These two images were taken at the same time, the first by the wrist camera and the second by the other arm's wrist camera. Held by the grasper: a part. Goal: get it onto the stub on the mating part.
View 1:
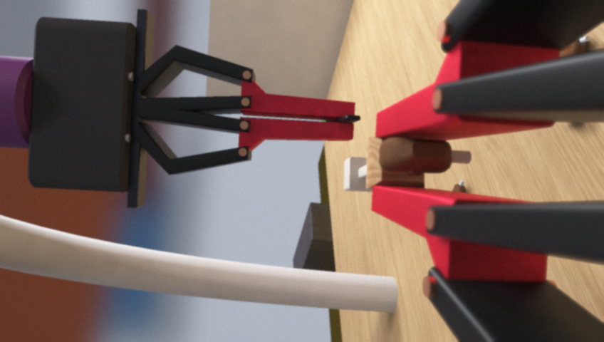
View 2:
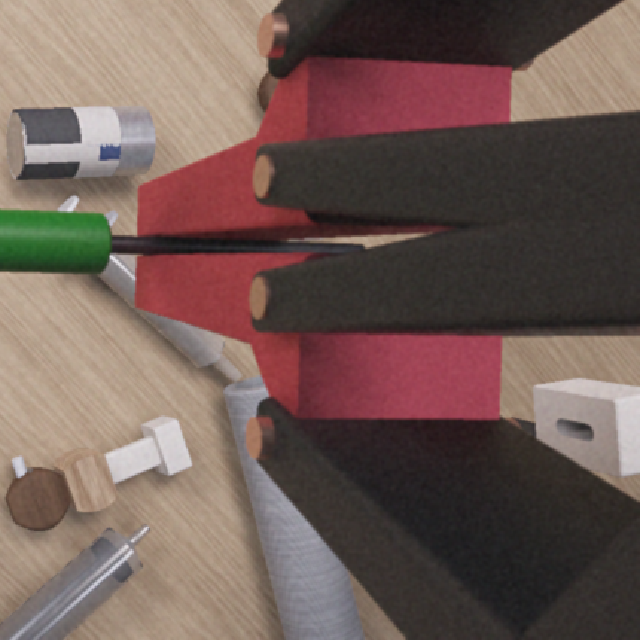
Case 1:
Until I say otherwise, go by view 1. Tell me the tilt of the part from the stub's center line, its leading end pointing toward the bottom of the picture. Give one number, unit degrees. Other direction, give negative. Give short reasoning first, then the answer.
Leading end at (365, 176)
50 mm back along its center line: (405, 160)
If it were straight, that would be at (404, 180)
The difference has a component of 20.1 px toward the top of the picture
At about 2.93 px/mm, that's 20.1 / 2.93 = 6.9 mm
Its back end leans asin(6.9 / 50) = 8° that way, so its leading end points toward the bottom of the picture
Final answer: 8

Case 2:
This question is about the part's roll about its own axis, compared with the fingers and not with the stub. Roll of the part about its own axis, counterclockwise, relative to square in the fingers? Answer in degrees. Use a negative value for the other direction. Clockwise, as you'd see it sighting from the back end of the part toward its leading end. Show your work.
Across its leading end, its midline runs from (364, 191) to (365, 161)
Square in the fingers, that would run from (364, 191) to (365, 161)
So it's rolled about 0°
Final answer: 0

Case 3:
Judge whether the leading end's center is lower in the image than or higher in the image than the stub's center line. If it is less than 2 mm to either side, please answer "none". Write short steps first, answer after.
Leading end at (365, 176), stub at (353, 117)
Gap along the axis ≈ 43.1 mm
Pushed straight on, it lands at (343, 174)
Its miss has a component of 56.8 px toward the bottom of the picture
Scale that way ≈ 1.87 px/mm
Offset = 56.8 / 1.87 = 30.4 mm
Final answer: lower

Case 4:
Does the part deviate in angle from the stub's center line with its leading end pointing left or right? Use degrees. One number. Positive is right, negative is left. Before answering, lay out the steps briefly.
Leading end at (365, 176)
50 mm back along its center line: (405, 160)
If it were straight, that would be at (404, 180)
The difference has a component of 1.2 px right
At about 2.82 px/mm, that's 1.2 / 2.82 = 0.4 mm
Its back end leans asin(0.4 / 50) = 0° that way
Final answer: 0
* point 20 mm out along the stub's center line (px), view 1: (363, 113)
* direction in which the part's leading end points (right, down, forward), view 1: [-0.14, 0.12, 0.98]
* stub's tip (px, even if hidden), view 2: (355, 252)
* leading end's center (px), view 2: (574, 429)
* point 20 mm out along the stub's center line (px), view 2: (455, 255)
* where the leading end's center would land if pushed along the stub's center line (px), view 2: (362, 433)

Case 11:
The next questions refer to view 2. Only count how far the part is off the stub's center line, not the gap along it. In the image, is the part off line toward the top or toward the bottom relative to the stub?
Toward the bottom

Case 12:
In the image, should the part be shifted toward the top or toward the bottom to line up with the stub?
Toward the top
